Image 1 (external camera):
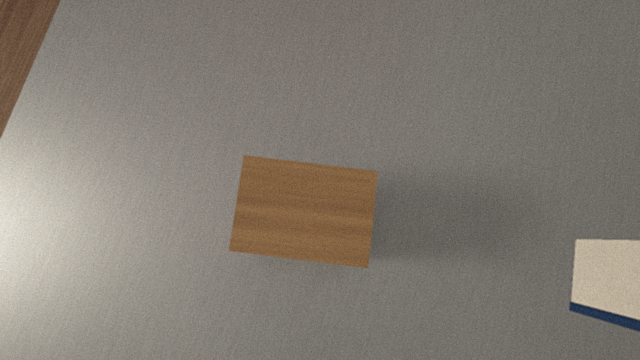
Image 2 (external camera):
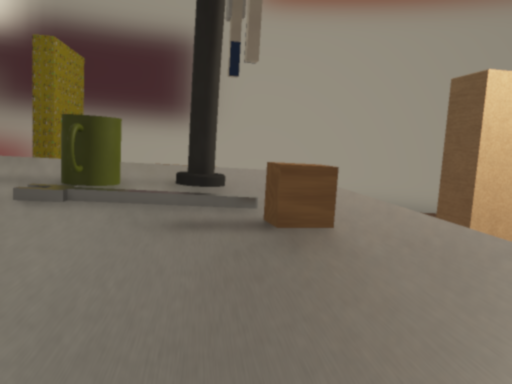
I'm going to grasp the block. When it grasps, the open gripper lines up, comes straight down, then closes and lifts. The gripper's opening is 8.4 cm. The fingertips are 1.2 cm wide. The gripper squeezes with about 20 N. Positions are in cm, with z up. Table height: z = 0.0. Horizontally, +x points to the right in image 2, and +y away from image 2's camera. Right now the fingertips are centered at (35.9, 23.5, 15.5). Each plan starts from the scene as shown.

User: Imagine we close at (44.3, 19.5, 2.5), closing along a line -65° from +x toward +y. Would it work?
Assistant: Yes.

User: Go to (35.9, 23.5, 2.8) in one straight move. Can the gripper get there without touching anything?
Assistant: Yes

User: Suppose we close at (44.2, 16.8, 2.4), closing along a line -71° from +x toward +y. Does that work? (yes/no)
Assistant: no

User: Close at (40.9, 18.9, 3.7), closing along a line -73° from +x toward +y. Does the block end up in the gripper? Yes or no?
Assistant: Yes

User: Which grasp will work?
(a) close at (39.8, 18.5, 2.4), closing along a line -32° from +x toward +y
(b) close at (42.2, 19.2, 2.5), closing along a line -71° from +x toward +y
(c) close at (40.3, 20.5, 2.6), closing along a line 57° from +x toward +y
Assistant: (b)

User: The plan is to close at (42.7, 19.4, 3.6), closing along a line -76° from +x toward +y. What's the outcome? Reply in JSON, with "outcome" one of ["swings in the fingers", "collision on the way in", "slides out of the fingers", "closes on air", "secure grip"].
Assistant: {"outcome": "secure grip"}

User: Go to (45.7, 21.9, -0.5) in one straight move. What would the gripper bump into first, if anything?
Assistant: The block

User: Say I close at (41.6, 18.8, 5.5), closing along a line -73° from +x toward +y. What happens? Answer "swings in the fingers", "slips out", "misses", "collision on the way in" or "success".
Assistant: success

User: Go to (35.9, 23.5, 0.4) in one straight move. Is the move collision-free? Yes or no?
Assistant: No

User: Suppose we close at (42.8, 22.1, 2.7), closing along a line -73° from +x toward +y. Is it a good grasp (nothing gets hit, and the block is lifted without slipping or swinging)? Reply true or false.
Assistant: false

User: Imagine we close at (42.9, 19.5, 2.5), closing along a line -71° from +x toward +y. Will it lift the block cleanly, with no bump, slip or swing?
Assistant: Yes.
